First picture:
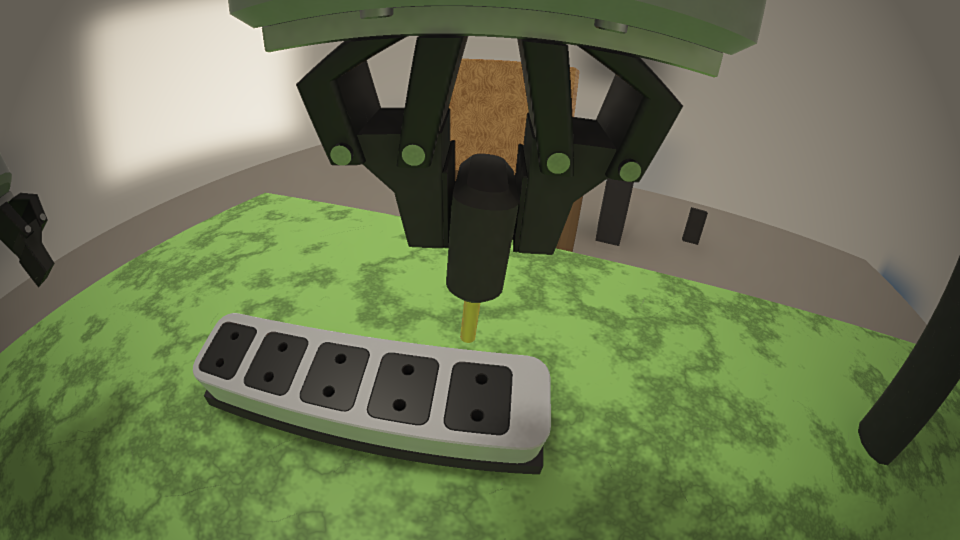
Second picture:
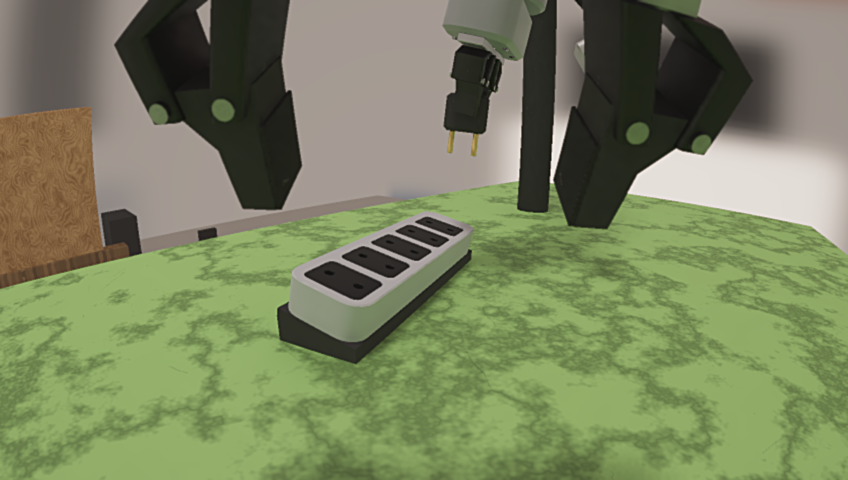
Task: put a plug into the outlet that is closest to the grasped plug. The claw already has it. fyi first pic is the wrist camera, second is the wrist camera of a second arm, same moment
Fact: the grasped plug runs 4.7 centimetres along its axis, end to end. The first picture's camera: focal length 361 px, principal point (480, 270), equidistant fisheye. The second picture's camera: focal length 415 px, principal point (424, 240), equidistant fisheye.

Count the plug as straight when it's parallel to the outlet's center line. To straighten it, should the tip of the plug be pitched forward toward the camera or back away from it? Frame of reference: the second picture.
The tip should be pitched back away from the camera.

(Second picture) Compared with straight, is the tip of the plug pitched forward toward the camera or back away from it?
The tip is pitched forward toward the camera.

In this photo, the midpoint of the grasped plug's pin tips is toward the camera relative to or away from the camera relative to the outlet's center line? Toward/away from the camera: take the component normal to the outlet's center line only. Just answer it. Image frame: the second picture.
Toward

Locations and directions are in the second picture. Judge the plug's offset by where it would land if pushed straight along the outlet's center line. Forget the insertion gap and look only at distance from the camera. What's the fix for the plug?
Move it away from the camera.

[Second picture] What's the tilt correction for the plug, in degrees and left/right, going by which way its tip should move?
8° left
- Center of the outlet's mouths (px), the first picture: (479, 396)
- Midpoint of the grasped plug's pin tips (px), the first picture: (469, 316)
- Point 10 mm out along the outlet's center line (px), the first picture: (480, 386)
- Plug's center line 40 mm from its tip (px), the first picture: (484, 197)
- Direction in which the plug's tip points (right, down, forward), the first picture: [-0.11, 0.82, 0.57]
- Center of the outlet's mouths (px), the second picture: (439, 225)
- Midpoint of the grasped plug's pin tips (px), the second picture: (461, 154)
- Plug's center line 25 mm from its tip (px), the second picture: (465, 122)
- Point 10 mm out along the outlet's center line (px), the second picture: (442, 214)
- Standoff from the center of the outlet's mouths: 62 mm
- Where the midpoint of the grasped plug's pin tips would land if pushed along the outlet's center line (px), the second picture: (441, 228)
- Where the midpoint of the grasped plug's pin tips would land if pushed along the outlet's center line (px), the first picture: (466, 403)

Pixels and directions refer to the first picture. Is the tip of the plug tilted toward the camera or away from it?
toward

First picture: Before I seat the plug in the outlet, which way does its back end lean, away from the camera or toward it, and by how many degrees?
Away from the camera, by 9 degrees.
